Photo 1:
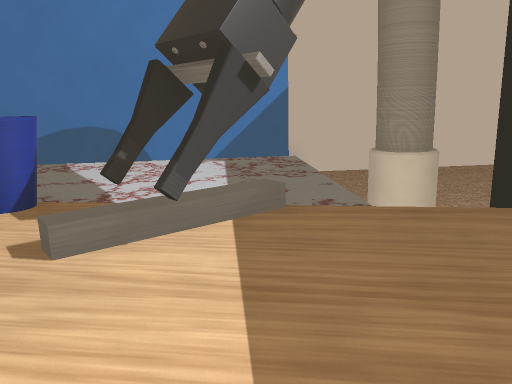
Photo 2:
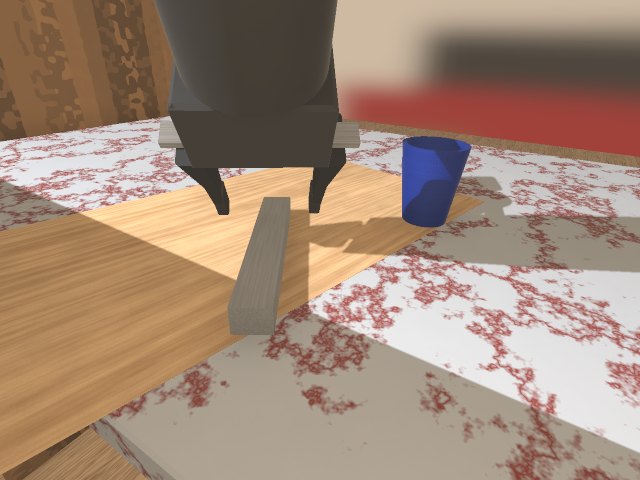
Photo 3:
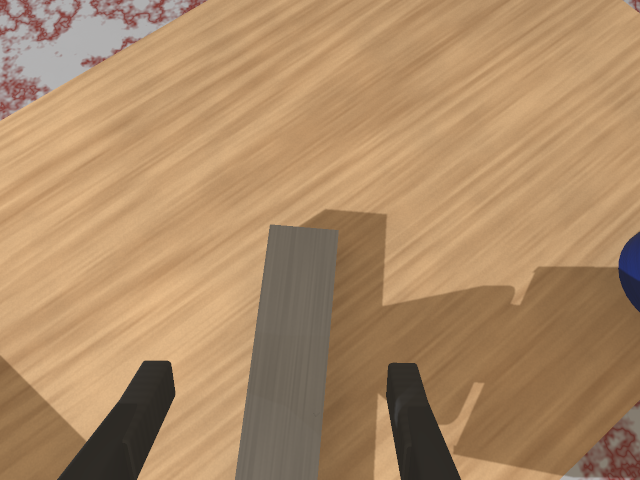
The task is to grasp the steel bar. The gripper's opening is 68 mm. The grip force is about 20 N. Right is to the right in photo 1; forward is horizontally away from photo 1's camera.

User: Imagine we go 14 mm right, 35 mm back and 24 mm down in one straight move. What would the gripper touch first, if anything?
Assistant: The steel bar
